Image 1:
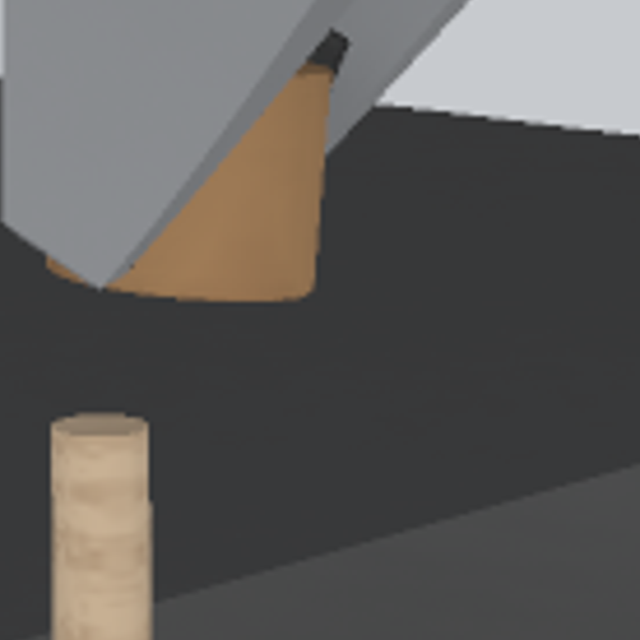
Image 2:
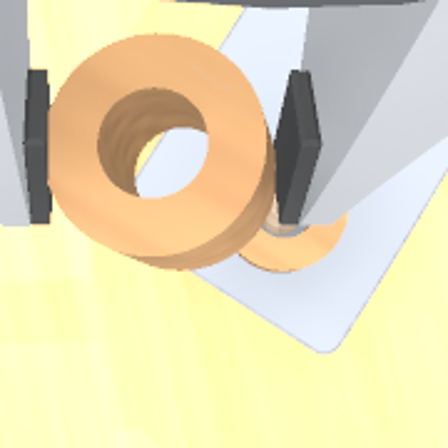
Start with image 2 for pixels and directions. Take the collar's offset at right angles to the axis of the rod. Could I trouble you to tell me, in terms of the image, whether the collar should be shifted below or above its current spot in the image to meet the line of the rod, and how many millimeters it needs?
Above, 1.0 mm

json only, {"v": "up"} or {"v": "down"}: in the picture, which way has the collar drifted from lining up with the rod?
{"v": "down"}

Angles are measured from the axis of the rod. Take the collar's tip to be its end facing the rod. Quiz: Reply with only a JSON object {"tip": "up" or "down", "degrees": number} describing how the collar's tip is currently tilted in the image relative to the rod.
{"tip": "down", "degrees": 3}

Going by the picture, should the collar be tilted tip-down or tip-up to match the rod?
tip-up

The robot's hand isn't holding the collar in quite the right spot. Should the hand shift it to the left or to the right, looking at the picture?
It should shift it to the right.

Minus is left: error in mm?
-13.3 mm

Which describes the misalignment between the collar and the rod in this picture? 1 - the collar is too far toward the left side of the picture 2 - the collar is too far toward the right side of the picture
1

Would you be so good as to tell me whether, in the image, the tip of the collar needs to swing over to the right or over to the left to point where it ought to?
It needs to swing 5° over to the left.

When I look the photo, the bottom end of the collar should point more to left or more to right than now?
left
